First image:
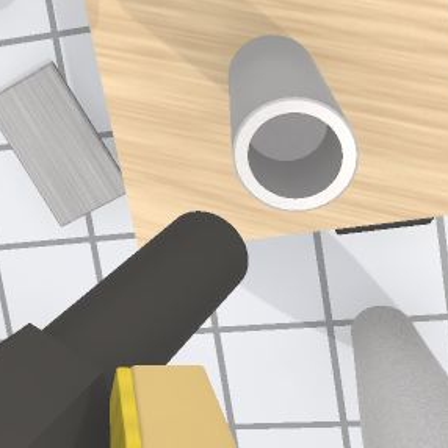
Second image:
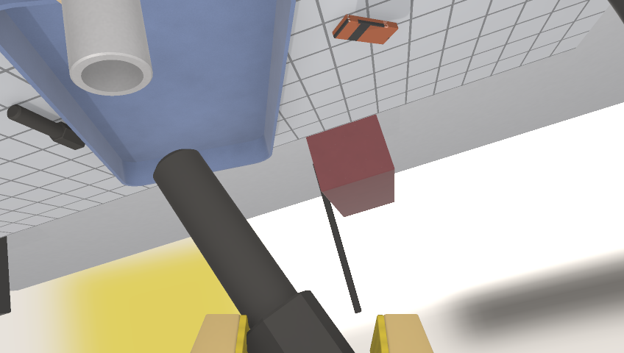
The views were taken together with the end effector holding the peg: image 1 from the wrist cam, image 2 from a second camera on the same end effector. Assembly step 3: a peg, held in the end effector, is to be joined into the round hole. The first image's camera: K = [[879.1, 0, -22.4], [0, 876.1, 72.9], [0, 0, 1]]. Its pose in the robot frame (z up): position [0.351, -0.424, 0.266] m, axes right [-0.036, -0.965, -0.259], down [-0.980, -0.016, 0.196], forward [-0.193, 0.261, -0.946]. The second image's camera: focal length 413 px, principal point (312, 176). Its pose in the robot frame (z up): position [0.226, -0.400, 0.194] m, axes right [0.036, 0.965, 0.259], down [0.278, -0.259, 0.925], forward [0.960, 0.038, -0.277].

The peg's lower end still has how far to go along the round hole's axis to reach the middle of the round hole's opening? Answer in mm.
27 mm

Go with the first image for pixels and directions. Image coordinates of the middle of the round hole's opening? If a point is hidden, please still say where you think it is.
(294, 155)

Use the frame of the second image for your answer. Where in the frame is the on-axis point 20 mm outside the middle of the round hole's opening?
(124, 153)

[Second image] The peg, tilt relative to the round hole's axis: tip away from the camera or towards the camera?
away

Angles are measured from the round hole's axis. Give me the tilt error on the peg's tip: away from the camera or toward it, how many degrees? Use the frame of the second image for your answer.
Away from the camera, 10°

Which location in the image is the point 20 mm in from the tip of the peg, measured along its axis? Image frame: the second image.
(225, 237)

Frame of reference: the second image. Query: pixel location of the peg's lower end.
(174, 161)

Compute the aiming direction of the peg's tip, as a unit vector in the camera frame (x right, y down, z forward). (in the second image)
[-0.59, -0.75, 0.29]

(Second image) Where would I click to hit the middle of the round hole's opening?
(113, 76)

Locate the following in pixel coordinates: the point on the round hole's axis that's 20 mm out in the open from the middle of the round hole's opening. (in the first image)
(307, 200)

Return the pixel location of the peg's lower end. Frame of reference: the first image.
(210, 247)

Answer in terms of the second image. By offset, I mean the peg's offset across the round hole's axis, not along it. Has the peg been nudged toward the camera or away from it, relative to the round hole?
Toward it

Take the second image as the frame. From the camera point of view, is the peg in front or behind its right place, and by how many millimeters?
In front, 8 mm

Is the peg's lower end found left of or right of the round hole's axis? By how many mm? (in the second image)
10 mm right

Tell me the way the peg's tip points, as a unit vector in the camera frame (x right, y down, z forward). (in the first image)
[0.59, -0.22, 0.77]

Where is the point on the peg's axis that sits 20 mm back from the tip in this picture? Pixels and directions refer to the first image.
(136, 317)

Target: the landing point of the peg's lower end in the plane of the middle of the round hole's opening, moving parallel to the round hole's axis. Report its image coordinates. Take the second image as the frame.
(154, 53)

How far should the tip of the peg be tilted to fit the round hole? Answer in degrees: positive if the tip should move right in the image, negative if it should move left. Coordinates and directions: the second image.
+19°

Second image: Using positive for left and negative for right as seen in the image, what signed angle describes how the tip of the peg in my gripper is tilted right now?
19°

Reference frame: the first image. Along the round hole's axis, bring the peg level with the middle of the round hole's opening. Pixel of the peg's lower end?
(211, 180)

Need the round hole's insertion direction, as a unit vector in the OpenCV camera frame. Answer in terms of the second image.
[-0.26, -0.93, 0.28]
